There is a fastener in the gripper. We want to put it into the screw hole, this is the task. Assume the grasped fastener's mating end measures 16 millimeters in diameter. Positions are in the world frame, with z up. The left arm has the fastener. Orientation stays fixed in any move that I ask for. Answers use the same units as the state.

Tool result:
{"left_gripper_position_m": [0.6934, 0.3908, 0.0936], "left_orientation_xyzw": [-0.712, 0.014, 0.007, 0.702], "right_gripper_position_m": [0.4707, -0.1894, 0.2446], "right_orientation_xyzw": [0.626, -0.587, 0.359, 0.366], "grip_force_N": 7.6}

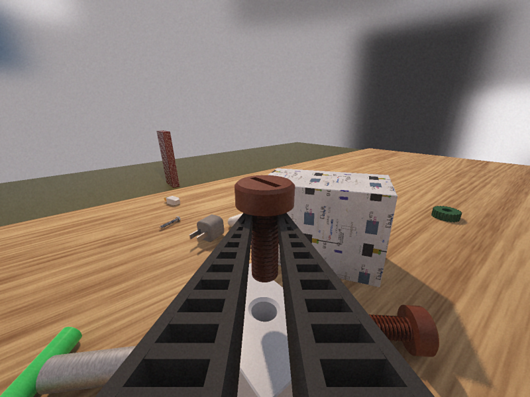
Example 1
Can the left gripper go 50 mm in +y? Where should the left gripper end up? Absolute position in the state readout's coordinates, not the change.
[0.6934, 0.4408, 0.0936]
